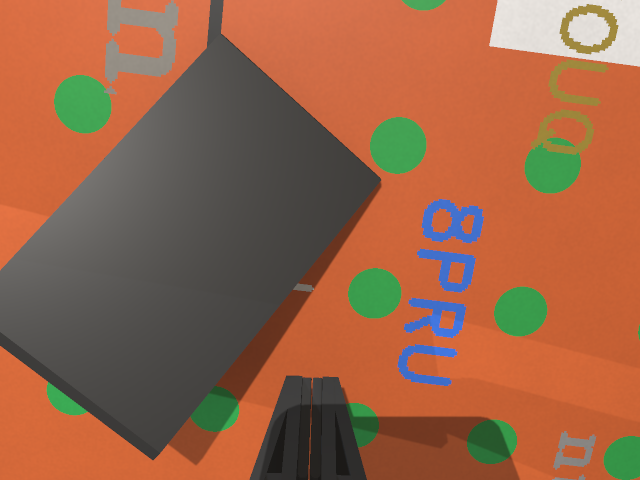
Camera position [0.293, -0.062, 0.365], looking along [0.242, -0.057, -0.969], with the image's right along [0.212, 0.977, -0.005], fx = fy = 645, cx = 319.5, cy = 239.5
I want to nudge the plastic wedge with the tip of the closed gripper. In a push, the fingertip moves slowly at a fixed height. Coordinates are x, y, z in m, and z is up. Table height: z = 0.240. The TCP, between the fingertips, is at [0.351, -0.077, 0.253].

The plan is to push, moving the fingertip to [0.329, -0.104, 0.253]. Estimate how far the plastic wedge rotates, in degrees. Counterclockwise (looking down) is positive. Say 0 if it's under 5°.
-27

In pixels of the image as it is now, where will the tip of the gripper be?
[143, 321]

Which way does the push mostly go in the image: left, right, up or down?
left

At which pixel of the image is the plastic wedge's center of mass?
[166, 265]

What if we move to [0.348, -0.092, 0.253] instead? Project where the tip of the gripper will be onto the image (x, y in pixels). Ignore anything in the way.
[232, 400]

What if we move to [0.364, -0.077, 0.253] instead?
[326, 461]

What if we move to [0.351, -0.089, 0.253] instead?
[249, 410]
